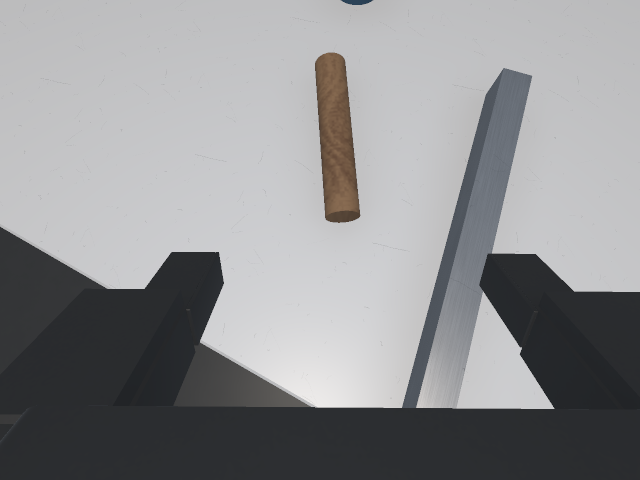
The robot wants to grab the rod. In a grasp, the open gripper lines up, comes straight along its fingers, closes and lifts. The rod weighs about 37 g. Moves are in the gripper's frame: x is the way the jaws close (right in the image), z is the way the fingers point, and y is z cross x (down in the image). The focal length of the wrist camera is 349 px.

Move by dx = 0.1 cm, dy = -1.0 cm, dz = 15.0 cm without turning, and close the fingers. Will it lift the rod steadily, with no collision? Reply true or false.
false

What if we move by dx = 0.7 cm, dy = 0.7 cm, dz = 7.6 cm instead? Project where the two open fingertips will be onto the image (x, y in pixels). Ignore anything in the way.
(272, 198) and (434, 199)

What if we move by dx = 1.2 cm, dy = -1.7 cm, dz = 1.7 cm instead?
(262, 200) and (509, 201)
